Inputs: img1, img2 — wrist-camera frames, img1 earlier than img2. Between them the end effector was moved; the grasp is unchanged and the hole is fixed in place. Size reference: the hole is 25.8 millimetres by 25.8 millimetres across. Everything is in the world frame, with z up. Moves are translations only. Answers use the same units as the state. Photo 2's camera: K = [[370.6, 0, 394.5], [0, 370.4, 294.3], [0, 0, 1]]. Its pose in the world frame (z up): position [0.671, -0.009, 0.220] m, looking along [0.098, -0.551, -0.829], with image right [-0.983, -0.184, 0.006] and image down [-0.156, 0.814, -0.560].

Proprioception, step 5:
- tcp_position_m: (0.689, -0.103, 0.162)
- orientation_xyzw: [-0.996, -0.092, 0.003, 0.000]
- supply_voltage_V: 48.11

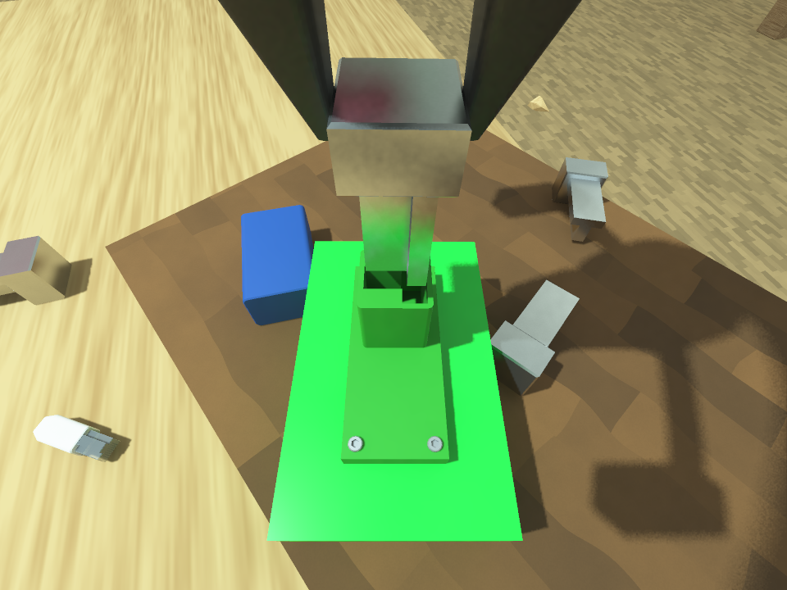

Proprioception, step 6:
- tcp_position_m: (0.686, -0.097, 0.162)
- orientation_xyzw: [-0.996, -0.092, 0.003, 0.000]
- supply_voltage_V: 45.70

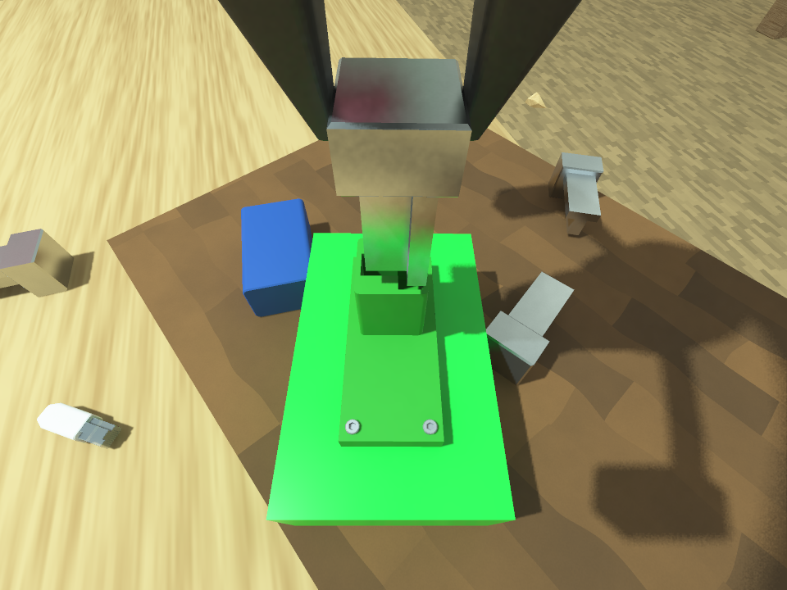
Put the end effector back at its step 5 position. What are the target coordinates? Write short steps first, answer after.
Now at (0.686, -0.097, 0.162)
Move by (0.003, -0.006, 0.000)
x: 0.686 + 0.003 = 0.689
y: -0.097 - 0.006 = -0.103
z: 0.162 + 0.000 = 0.162
=> (0.689, -0.103, 0.162)
